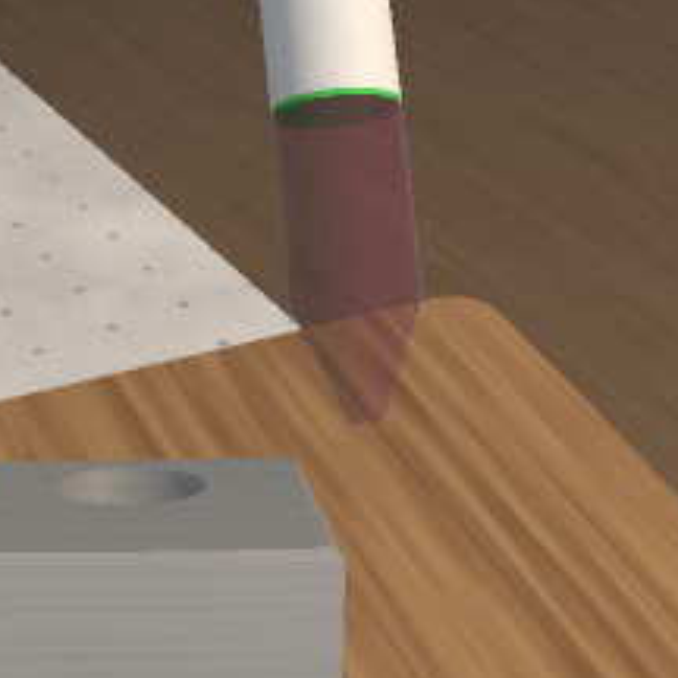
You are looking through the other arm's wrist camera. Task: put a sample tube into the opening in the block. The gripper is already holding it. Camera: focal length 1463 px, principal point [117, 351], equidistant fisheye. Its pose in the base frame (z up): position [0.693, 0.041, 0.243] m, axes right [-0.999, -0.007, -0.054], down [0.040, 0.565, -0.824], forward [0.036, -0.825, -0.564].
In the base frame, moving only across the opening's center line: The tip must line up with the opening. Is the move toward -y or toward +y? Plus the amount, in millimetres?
+y, 9.6 mm
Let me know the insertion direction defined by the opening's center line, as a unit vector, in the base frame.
[0.03, 0.43, -0.90]
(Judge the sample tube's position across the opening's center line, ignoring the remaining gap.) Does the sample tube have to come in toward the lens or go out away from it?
in
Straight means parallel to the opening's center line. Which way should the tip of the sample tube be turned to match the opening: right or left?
Left
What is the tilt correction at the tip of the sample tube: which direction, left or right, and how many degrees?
Left, 5°
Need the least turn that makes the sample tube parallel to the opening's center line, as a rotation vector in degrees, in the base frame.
[-15, -3, -2]
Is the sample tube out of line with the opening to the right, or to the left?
right
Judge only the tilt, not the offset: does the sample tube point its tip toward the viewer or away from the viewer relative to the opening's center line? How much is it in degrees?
toward, 14°
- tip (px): [366, 422]
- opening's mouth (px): [130, 485]
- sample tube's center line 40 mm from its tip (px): [332, 78]
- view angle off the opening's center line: 76°
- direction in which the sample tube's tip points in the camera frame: [0.07, 0.99, -0.10]
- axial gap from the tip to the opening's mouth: 4.2 mm
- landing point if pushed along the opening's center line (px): [366, 458]
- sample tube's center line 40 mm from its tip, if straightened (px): [367, 63]
